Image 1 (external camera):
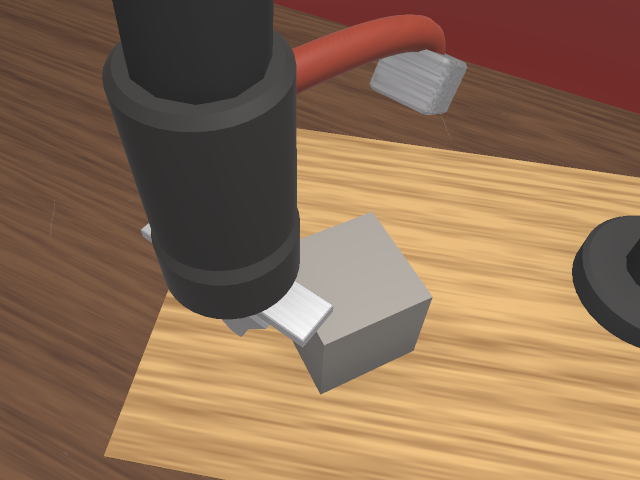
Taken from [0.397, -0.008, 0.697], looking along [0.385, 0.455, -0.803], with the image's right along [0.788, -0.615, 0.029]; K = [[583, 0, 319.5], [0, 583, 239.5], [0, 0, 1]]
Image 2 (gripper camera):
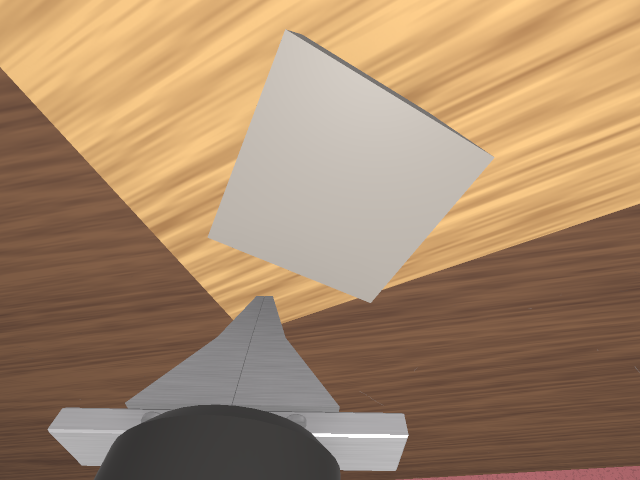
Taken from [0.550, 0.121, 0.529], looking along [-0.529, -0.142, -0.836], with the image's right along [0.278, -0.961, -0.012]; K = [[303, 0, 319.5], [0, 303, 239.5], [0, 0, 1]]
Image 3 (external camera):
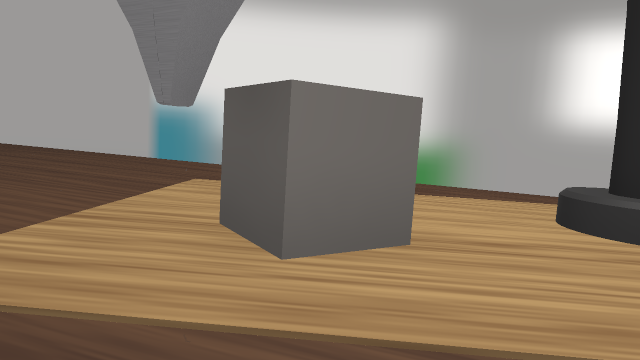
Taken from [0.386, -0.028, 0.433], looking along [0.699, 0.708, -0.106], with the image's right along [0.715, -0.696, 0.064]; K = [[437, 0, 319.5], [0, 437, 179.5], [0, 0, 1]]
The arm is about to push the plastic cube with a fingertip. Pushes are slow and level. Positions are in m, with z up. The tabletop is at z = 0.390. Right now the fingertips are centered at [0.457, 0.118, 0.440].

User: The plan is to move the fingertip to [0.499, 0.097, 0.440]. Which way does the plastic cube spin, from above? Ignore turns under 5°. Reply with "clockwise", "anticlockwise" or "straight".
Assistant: anticlockwise

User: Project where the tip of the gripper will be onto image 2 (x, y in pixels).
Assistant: [347, 233]

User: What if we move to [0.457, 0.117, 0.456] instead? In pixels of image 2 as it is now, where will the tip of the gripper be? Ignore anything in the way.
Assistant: [262, 336]

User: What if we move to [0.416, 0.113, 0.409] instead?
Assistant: [270, 315]

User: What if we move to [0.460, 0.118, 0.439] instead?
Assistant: [267, 297]

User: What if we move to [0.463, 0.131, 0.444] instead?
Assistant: [234, 293]

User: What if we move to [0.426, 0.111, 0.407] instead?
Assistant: [278, 302]

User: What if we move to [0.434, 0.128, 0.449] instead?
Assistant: [229, 352]

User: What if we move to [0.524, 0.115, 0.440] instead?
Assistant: [319, 149]

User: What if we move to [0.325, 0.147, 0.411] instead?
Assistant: [199, 394]
